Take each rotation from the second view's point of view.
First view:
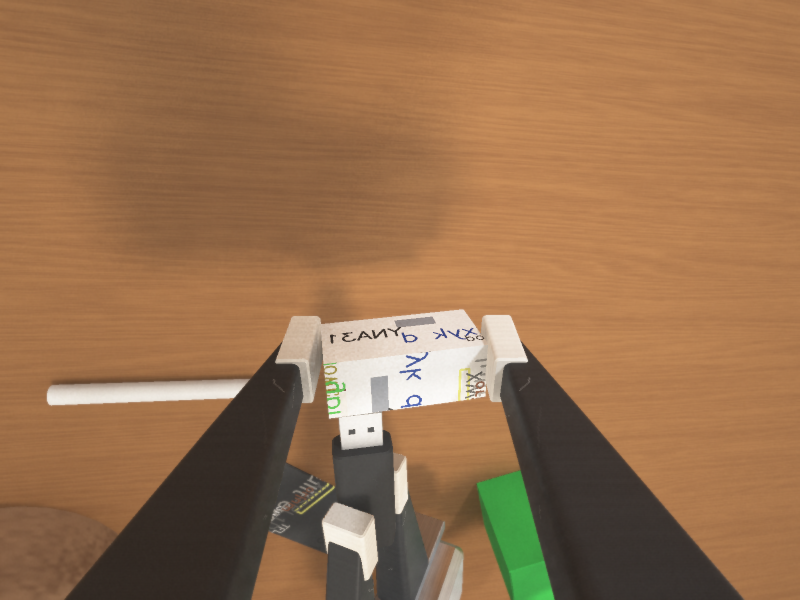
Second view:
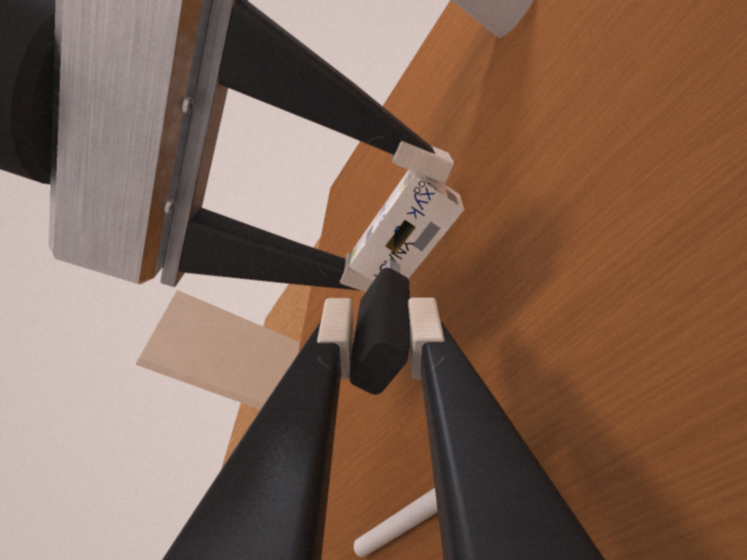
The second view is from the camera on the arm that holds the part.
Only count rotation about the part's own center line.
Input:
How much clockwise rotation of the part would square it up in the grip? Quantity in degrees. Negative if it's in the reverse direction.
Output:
-32
